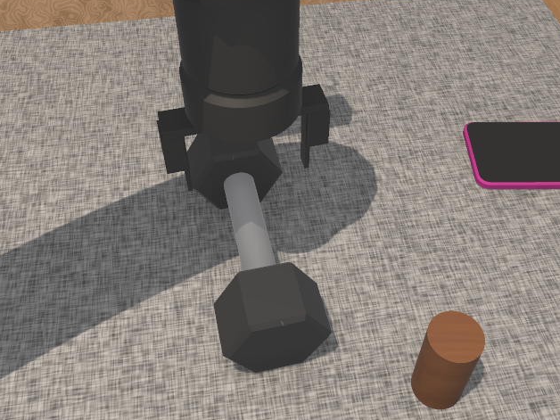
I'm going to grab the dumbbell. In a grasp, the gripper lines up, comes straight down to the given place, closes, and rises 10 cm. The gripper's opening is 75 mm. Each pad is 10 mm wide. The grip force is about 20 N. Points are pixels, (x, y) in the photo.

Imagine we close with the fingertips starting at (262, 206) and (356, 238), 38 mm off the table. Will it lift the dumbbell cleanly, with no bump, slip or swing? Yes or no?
No
